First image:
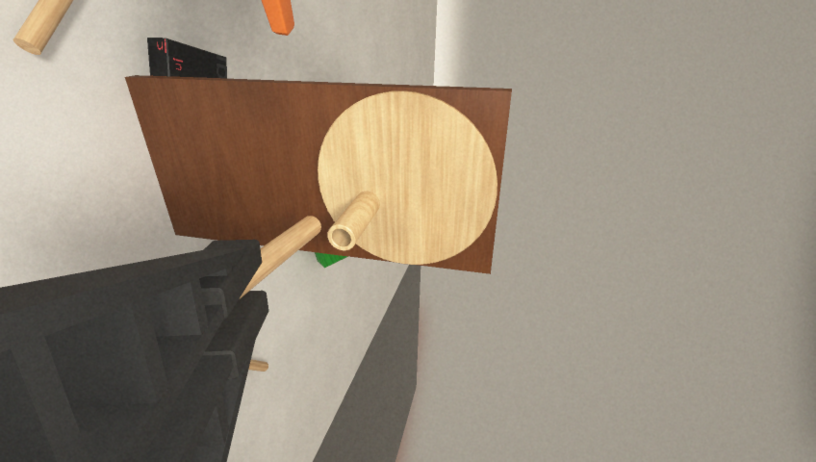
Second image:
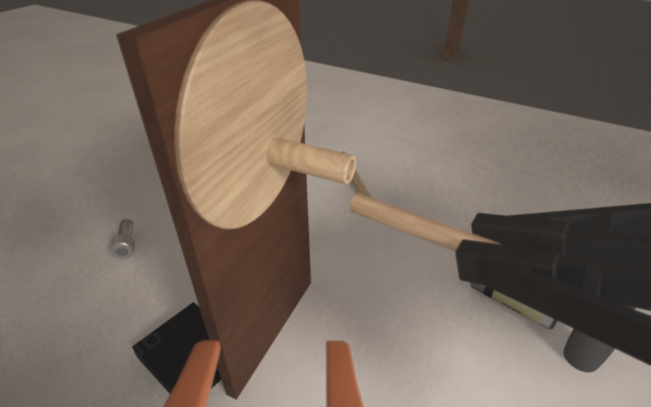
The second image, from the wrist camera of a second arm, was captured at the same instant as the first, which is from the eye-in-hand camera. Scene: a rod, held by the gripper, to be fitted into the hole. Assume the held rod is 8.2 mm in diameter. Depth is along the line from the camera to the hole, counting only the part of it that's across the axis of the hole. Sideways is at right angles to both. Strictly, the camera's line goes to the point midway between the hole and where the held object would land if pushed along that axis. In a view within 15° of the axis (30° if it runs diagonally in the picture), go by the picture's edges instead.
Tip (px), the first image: (311, 225)
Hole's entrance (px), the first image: (341, 238)
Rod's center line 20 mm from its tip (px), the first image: (287, 244)
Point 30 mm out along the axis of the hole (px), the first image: (309, 280)
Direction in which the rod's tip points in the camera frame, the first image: [0.20, -0.34, 0.92]
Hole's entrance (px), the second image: (350, 170)
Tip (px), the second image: (354, 202)
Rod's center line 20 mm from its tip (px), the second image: (400, 219)
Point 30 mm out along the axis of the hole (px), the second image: (423, 188)
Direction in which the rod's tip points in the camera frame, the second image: [-0.84, -0.33, 0.44]
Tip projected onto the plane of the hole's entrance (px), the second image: (343, 199)
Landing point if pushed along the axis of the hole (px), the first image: (316, 220)
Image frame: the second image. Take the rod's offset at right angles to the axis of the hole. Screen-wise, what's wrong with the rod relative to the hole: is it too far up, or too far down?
It's too far down on the screen.
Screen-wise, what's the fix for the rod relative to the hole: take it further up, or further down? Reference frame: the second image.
Take it further up on the screen.
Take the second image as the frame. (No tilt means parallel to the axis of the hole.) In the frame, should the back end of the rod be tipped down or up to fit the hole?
up
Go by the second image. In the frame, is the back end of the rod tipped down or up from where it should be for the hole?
down
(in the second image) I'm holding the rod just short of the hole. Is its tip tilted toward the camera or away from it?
Away from the camera.
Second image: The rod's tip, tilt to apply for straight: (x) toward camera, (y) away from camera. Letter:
x
